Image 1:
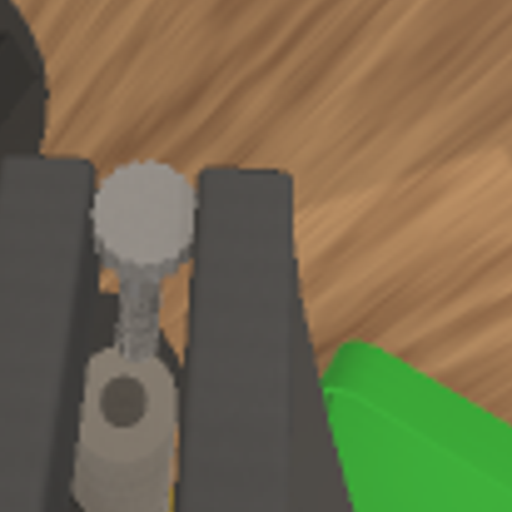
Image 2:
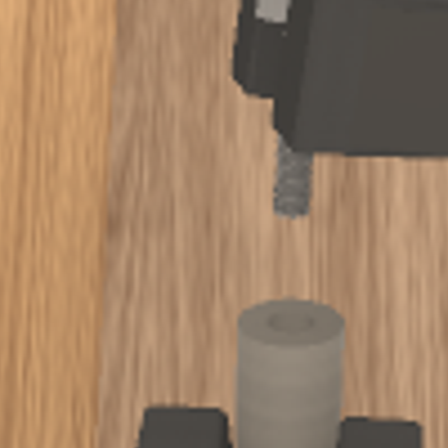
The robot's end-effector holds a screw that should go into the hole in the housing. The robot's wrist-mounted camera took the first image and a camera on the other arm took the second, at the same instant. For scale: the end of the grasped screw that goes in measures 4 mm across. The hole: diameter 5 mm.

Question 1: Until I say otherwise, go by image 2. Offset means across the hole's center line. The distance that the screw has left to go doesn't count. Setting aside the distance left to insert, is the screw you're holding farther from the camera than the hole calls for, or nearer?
Farther
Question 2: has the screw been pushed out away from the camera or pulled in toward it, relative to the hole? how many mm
pushed out away from the camera, 1 mm
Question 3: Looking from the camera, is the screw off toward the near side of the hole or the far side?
Far side
